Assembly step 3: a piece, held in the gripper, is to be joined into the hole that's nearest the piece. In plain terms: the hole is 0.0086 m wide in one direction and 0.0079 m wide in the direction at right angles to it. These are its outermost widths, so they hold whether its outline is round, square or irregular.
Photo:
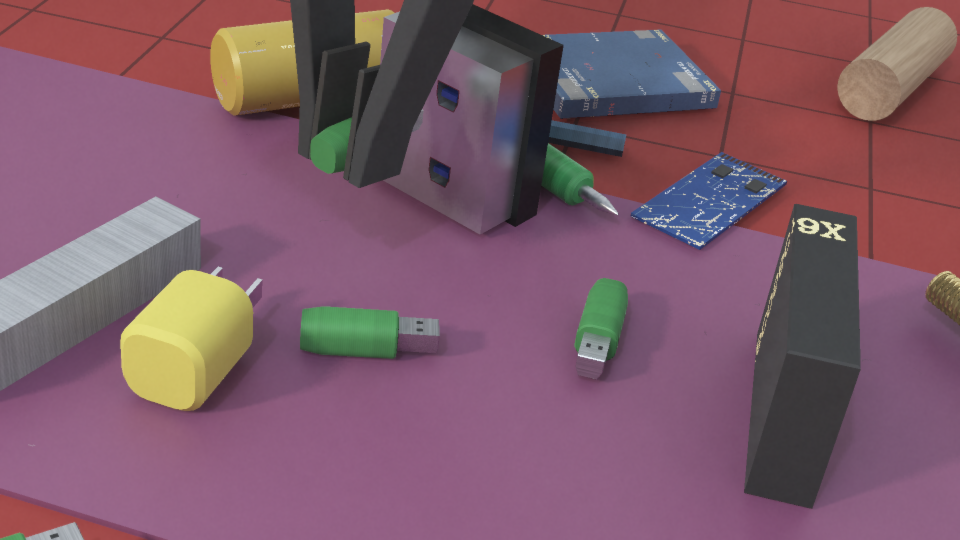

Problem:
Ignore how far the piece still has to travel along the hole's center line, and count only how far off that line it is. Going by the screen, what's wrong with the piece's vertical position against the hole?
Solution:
It's low
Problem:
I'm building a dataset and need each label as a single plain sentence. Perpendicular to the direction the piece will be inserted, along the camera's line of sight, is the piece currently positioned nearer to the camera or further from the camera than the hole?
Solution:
It is positioned further from the camera.
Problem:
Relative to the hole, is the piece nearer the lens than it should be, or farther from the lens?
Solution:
Farther
